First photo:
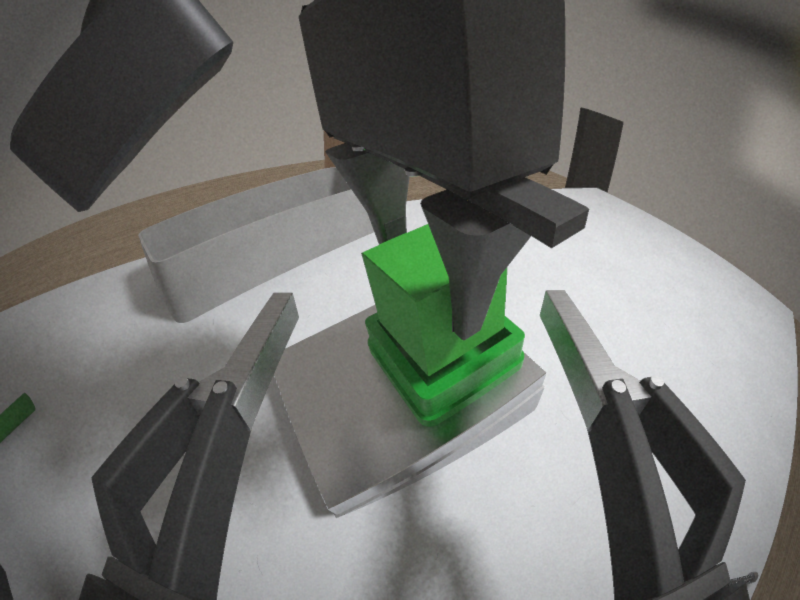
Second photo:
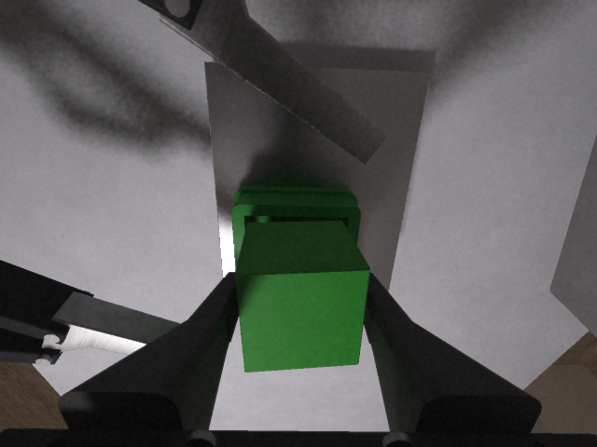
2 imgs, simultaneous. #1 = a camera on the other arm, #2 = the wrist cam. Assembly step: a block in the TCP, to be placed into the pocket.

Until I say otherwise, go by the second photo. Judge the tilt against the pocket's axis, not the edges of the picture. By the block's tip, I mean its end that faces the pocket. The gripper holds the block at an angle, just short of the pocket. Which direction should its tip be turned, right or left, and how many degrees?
Right, 2.8 degrees
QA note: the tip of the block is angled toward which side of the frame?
Left
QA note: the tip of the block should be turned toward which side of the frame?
Right
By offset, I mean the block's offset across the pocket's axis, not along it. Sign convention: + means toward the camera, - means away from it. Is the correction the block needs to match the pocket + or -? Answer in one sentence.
The correction is -.
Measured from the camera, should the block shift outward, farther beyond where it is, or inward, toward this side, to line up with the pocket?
Outward
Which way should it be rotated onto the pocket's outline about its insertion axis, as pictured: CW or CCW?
CW
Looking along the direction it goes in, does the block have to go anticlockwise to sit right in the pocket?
No
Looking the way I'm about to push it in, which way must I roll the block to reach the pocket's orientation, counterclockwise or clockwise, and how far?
Clockwise, 1.6°.
